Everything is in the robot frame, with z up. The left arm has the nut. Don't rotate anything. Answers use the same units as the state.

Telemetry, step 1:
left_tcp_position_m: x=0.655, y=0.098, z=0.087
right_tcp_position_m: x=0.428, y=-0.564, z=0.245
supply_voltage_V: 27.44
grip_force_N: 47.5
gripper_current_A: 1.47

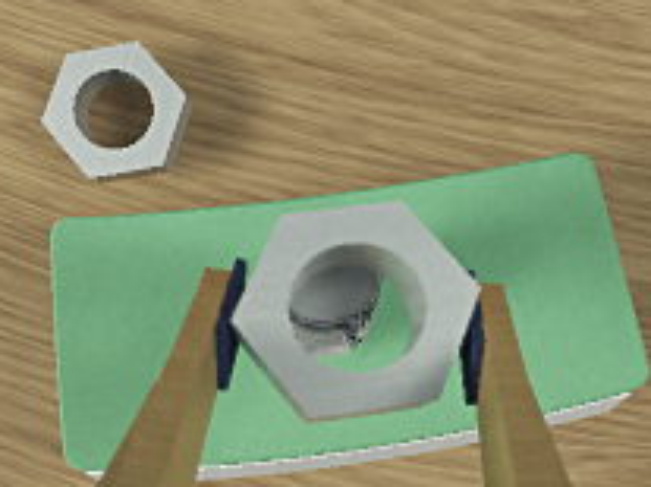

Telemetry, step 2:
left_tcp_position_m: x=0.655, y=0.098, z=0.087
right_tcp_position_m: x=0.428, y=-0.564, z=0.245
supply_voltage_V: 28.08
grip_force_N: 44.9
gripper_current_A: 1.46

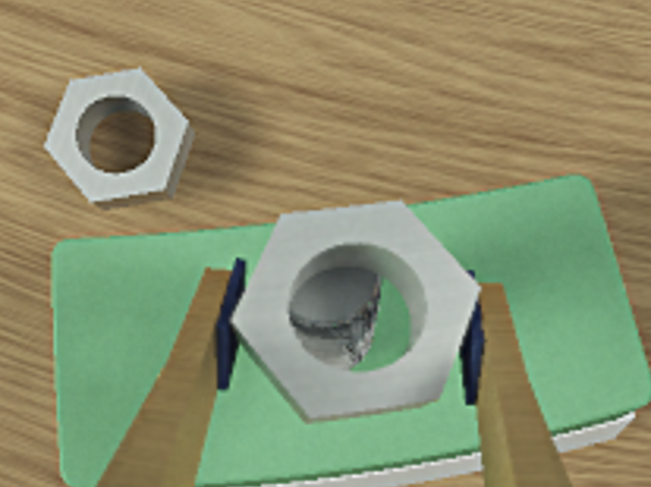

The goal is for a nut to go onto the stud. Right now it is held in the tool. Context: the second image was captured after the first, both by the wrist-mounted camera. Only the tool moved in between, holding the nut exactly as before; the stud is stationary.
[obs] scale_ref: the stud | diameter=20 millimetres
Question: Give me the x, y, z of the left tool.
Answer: x=0.655, y=0.098, z=0.087
